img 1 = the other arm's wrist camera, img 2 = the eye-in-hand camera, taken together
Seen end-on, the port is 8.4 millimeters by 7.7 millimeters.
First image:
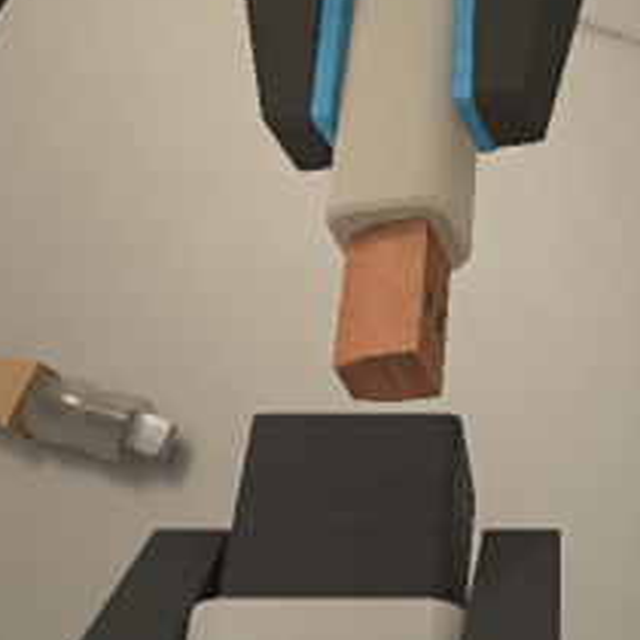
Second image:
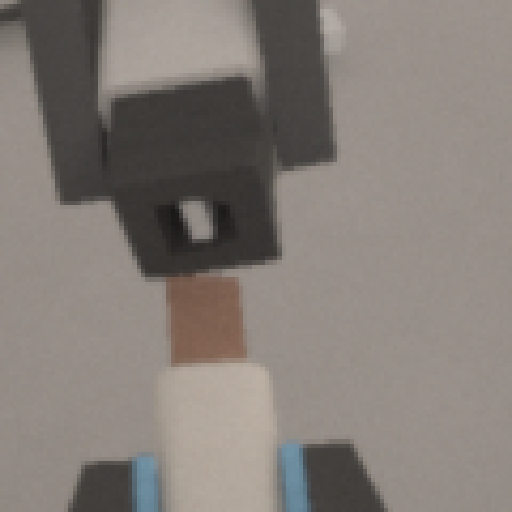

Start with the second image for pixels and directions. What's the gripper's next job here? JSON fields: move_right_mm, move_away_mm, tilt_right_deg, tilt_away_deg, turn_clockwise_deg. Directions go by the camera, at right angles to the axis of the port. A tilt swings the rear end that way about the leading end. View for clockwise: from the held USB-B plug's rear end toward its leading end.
{"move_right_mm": -0.4, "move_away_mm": -2.6, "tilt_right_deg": -2, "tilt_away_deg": 0, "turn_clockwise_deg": -9}
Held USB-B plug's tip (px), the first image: [385, 381]
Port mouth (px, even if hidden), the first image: [368, 460]
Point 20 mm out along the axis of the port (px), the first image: [401, 220]
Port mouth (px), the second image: [197, 226]
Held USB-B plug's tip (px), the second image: [204, 296]
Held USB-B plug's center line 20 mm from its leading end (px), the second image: [218, 466]
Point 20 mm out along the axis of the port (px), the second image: [203, 388]
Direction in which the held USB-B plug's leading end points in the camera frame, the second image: [-0.05, -0.64, 0.76]
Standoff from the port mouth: 7.3 mm
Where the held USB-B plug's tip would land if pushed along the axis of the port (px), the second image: [202, 241]
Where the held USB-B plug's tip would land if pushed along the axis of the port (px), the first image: [373, 475]

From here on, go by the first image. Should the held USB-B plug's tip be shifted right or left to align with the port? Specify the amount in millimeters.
Left, 0.5 mm

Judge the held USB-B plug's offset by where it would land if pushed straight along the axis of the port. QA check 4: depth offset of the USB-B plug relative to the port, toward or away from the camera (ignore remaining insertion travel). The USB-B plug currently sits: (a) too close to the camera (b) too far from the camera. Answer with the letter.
b

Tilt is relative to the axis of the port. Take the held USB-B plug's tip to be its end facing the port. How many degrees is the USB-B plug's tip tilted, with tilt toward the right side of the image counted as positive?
2°
